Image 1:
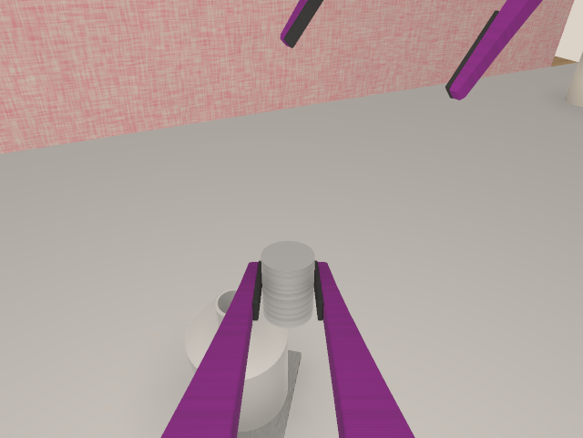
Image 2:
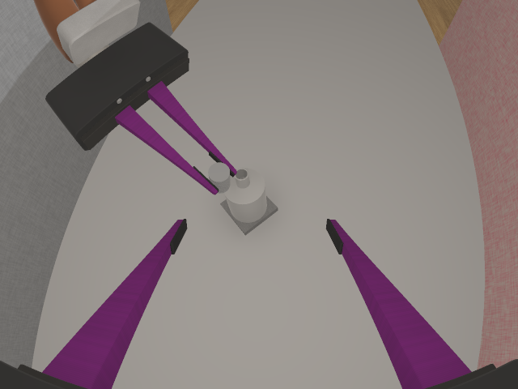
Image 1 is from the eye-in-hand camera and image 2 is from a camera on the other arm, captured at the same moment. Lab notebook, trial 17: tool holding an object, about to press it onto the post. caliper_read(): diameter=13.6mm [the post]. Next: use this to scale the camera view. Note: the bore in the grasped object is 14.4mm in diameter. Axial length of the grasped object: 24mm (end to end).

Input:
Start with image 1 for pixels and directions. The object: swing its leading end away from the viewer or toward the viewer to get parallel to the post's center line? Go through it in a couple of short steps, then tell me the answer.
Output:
Leading end at (288, 310)
20 mm back along its center line: (288, 265)
If it were straight, that would be at (288, 273)
The difference has a component of 8.8 px away from the viewer
At about 2.24 px/mm, that's 8.8 / 2.24 = 3.9 mm
Its rear end leans asin(3.9 / 20) = 11° that way, so its leading end points toward the viewer
=> away
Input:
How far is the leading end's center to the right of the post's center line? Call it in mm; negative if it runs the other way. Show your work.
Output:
Leading end at (288, 310), post at (232, 302)
Gap along the axis ≈ 3.0 mm
Pushed straight on, it lands at (288, 315)
Its miss has a component of 54.6 px to the right
Scale that way ≈ 2.71 px/mm
Offset = 54.6 / 2.71 = 20.1 mm
=> 20.1
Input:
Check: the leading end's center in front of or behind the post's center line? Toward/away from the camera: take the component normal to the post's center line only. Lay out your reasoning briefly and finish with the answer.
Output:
Image 1: leading end at (288, 310), post at (232, 302)
Image 2: leading end at (220, 184), post at (241, 174)
Let g be the gap along the axis, d the offset away from image 1's camera, and s the offset to the right in image 1
s ≈ 20.2 mm
In image 1 it looks -6.2 mm out along the axis: 0.62 g + 0.78 d - 0.07 s = -6.2
In image 2 it looks -4.7 mm out along the axis: 0.57 g - 0.6 d - 0.57 s = -4.7
Solving: g = 3.0 mm, d = -8.5 mm
=> in front
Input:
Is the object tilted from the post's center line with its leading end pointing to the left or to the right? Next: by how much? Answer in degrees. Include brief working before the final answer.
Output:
Leading end at (288, 310)
20 mm back along its center line: (288, 265)
If it were straight, that would be at (288, 273)
The difference has a component of 0.9 px to the right
At about 2.98 px/mm, that's 0.9 / 2.98 = 0.3 mm
Its rear end leans asin(0.3 / 20) = 1° that way, so its leading end points to the left
=> 1° left
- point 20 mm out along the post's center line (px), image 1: (227, 265)
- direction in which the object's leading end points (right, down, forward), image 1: [0.00, 0.87, 0.50]
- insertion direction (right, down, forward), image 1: [-0.01, 0.75, 0.66]
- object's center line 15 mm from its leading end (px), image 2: (219, 177)
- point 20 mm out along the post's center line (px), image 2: (238, 161)
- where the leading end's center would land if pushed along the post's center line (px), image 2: (220, 186)
